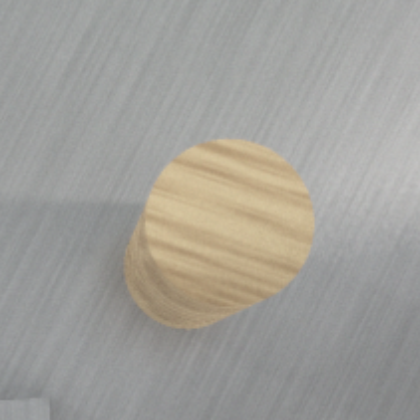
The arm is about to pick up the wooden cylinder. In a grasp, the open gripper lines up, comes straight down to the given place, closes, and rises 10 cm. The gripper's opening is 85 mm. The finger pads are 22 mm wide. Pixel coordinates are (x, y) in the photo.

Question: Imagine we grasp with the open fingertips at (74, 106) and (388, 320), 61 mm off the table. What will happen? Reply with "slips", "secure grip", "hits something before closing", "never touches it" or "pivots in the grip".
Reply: secure grip
